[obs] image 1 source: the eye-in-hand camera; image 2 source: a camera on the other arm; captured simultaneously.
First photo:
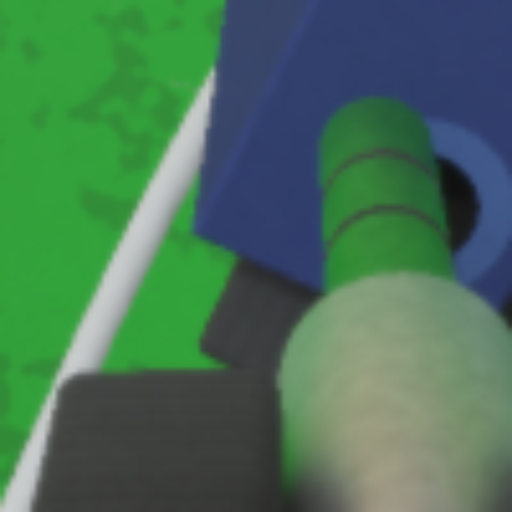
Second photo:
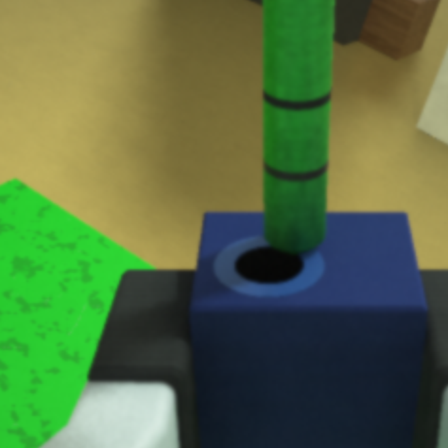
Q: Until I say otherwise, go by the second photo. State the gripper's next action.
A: Shift the grasped part 2.5 mm to the left and 4.0 mm nearer to the camera. Then slide it straight in.
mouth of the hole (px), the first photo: [418, 208]
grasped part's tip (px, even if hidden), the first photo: [375, 143]
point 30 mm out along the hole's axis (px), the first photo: [434, 458]
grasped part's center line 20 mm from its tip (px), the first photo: [391, 291]
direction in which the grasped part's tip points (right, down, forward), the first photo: [-0.03, -0.46, 0.89]
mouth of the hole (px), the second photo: [269, 265]
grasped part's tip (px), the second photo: [294, 241]
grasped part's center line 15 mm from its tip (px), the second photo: [296, 110]
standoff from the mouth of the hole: 0.2 mm
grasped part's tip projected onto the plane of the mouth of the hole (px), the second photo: [294, 243]
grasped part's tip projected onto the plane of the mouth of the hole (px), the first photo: [375, 142]

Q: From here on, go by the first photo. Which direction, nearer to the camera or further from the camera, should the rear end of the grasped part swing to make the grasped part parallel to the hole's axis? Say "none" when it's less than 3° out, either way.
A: none
